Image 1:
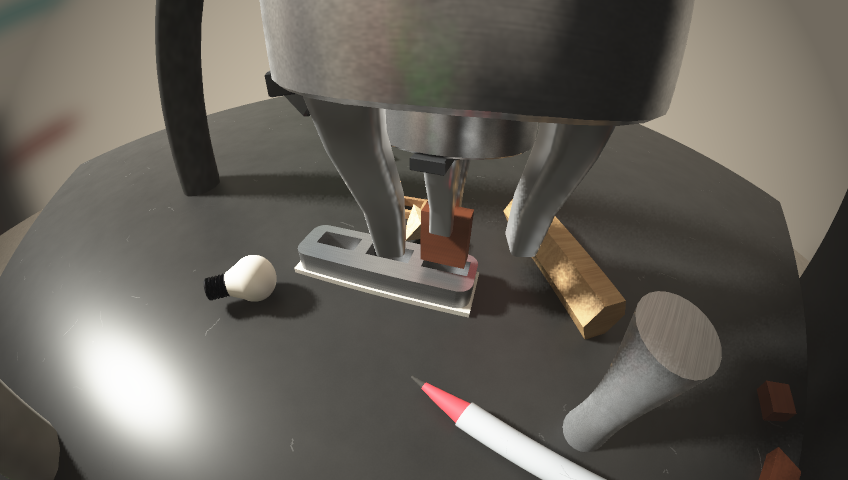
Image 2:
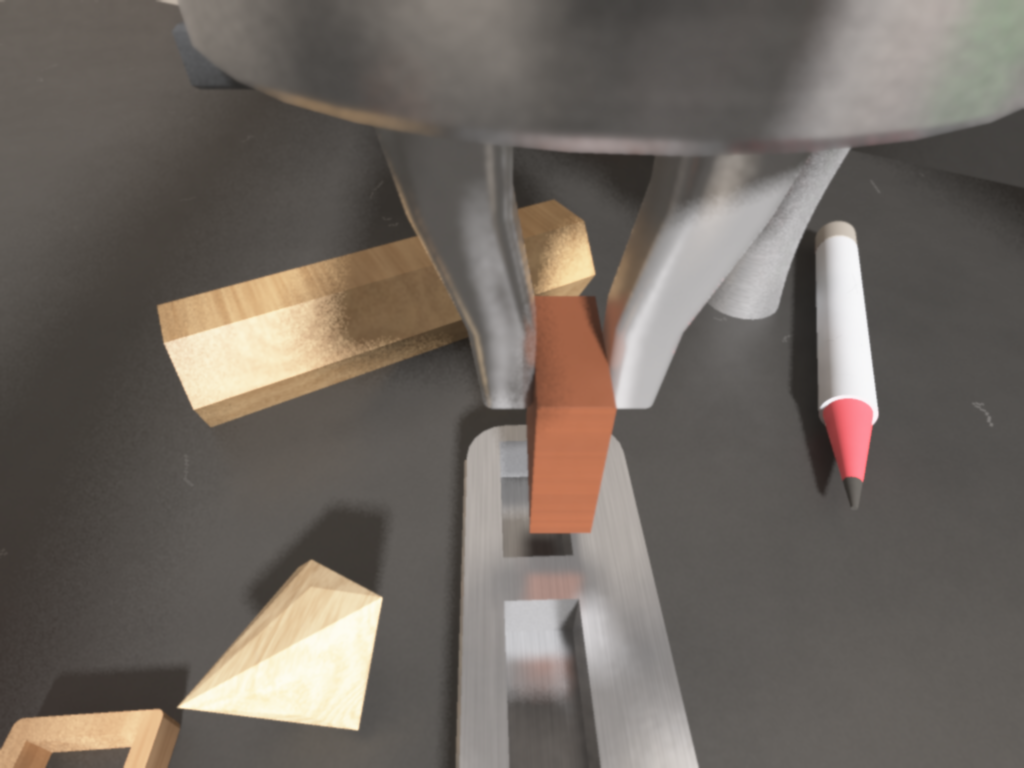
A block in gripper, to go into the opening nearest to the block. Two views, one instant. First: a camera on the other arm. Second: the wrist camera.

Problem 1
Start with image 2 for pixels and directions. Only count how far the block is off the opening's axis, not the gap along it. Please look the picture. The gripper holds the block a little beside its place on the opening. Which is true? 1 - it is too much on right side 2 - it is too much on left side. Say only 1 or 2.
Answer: 1
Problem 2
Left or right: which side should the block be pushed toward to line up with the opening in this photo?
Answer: left
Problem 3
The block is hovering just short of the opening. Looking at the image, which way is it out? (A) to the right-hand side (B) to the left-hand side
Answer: A
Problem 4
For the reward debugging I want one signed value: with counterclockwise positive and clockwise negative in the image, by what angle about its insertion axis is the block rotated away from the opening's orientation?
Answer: -1.9°
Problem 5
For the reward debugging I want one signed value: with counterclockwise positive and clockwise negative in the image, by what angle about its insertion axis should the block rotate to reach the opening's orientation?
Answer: 1.9°
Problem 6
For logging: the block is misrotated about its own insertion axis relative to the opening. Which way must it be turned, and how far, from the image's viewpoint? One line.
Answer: counterclockwise 1.9 degrees
